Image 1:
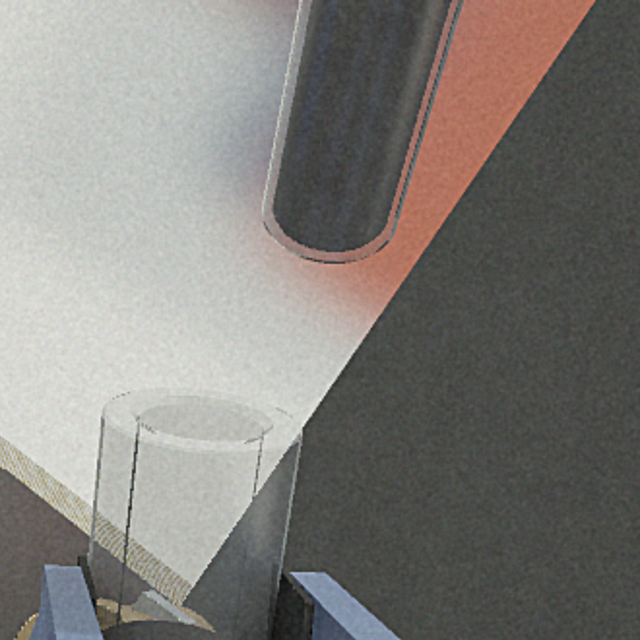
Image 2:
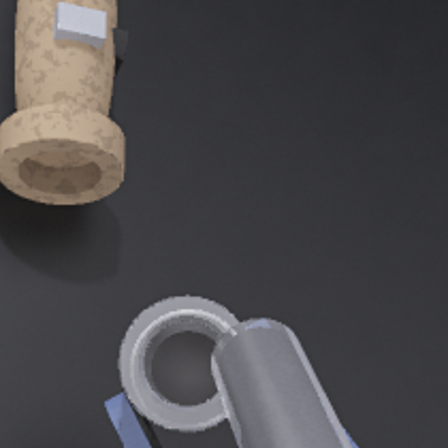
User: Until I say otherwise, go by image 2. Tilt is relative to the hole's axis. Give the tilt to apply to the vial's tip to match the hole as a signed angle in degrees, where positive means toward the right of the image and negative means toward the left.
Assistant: +9.3°
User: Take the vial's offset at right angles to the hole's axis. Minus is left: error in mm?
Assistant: 11.6 mm
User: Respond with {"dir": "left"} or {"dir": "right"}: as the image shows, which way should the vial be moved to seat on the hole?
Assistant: {"dir": "left"}
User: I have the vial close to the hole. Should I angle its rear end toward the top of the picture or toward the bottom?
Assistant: Top
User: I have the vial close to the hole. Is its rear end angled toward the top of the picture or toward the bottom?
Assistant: Bottom
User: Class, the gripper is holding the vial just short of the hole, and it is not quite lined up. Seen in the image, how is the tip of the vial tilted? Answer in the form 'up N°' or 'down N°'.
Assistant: up 28.4°
